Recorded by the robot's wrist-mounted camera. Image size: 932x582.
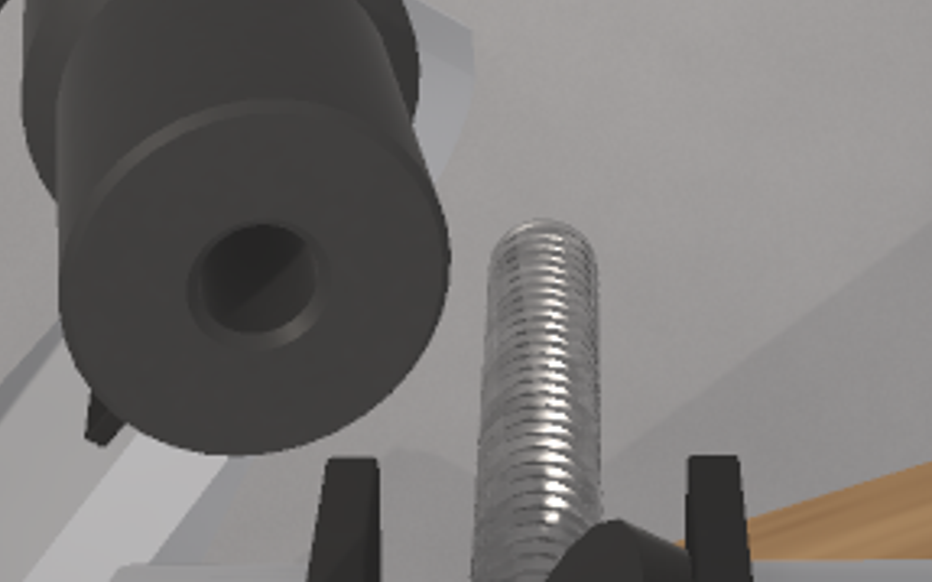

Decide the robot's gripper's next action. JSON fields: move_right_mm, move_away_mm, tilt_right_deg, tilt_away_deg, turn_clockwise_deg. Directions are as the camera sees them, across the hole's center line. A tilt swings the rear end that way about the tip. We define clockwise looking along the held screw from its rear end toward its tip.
{"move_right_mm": -10.2, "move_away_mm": 0.2, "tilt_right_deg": 13, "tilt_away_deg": 1, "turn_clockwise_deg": 0}
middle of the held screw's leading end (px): (543, 264)
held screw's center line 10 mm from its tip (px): (539, 433)
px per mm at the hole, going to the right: 27.0
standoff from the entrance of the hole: 5.6 mm
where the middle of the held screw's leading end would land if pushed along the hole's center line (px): (513, 194)
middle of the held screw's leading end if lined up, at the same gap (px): (273, 363)
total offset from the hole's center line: 10.2 mm
